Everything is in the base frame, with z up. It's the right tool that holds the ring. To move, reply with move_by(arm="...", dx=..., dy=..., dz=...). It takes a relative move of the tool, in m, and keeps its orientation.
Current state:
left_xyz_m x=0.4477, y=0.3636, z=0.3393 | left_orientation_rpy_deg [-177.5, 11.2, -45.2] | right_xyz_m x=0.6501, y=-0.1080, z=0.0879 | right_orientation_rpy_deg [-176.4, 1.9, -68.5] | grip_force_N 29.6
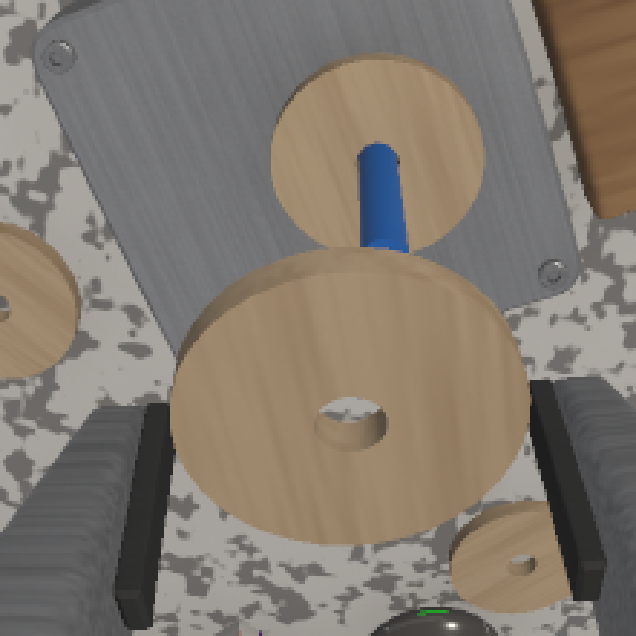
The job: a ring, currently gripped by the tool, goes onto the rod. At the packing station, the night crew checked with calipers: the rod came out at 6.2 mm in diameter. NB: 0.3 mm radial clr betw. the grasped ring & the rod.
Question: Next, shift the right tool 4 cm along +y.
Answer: move_by(arm="right", dx=0.0000, dy=0.0400, dz=0.0000)

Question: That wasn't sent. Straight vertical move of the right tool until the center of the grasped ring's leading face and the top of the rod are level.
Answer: move_by(arm="right", dx=0.0000, dy=0.0000, dz=-0.0338)
